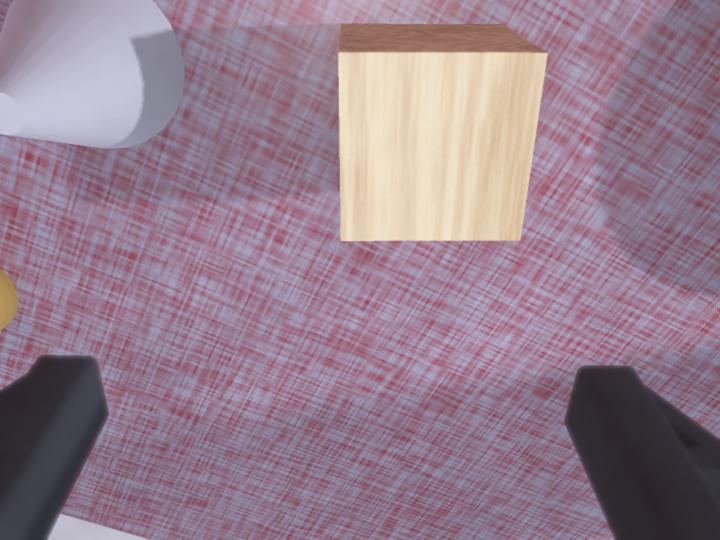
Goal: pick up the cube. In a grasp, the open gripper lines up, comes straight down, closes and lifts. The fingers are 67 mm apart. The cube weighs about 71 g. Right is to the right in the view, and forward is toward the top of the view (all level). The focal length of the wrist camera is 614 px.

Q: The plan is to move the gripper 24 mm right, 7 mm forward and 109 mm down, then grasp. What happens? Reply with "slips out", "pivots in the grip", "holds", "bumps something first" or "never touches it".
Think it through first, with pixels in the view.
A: Open fingertips: (313, 122) and (540, 129)
Their height above the table: 21 mm
Way in: clear.
The fingers overlap it by 28 mm from their tips.
Width at the pads: 48 mm
Once gripped, the pads press on it head-on.
Weight: about 71 g
Center of mass: (426, 126), 2 mm horizontally from the middle of where it's gripped
The pads can hold that.
Answer: holds
